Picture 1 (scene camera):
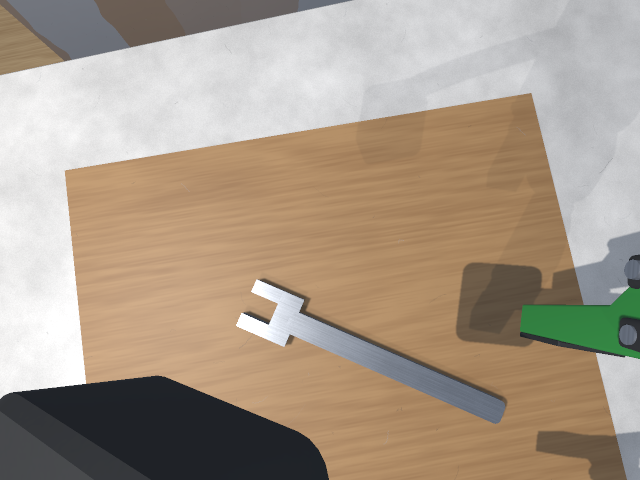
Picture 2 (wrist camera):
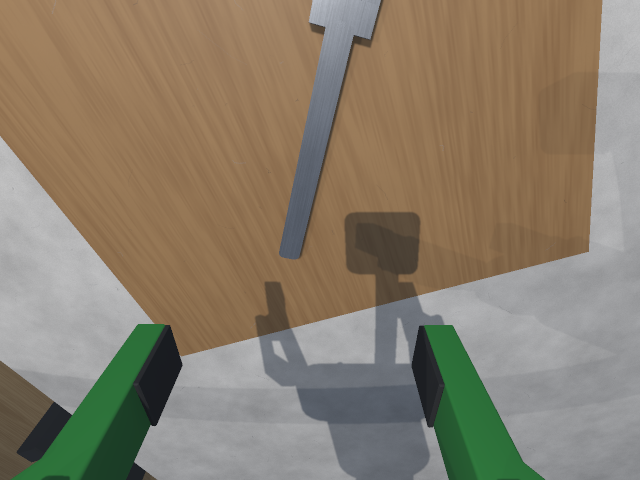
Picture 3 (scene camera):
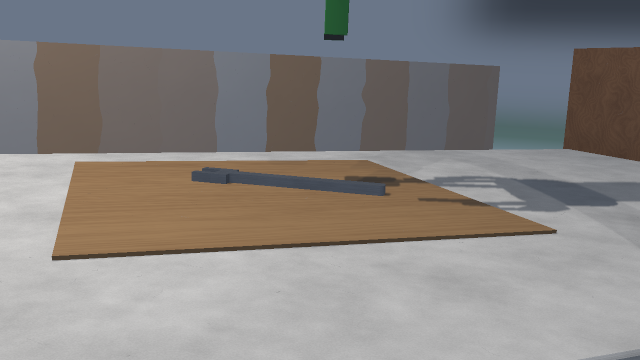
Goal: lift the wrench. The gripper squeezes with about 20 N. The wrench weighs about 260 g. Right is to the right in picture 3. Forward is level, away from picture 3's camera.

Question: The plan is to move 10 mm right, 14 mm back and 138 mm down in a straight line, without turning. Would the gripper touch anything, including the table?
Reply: No
